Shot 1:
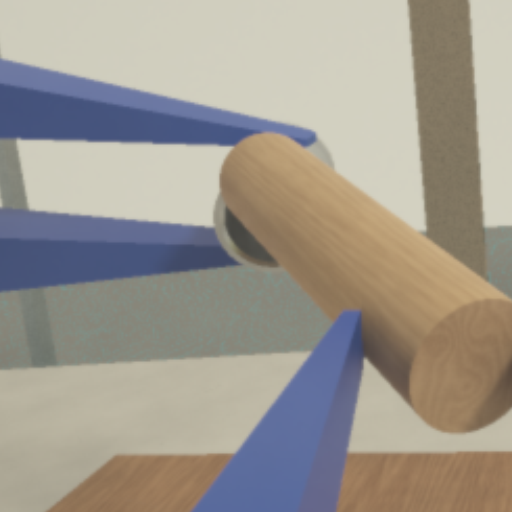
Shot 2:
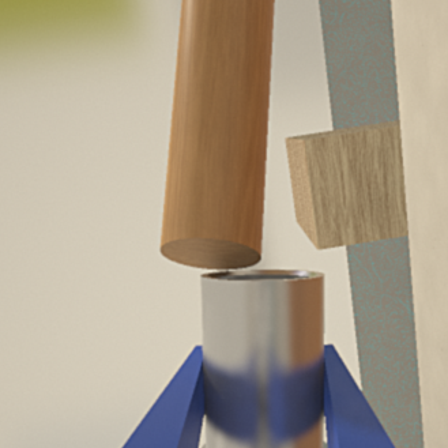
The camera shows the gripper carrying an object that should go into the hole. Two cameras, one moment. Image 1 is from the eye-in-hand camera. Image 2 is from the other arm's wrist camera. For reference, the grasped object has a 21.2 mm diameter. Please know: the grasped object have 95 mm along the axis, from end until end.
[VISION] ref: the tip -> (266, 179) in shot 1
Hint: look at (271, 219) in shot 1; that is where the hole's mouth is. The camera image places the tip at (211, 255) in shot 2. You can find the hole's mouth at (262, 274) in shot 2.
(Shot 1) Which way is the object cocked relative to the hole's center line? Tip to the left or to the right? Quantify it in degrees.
left, 22°

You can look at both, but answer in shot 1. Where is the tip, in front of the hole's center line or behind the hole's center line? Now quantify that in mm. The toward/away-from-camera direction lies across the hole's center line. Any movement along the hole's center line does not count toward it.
in front, 10 mm

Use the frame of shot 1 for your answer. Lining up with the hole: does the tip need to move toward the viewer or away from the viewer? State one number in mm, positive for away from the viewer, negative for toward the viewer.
10
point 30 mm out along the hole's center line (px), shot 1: (261, 264)
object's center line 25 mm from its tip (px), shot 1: (305, 213)
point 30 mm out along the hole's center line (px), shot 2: (260, 126)
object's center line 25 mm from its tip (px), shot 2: (218, 145)
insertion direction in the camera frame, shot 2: [0.01, 0.98, 0.18]
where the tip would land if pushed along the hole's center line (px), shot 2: (211, 274)
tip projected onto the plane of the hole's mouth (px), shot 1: (267, 174)

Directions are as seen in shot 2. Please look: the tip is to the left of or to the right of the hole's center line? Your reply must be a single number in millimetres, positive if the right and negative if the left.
-11

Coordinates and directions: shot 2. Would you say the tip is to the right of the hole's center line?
no
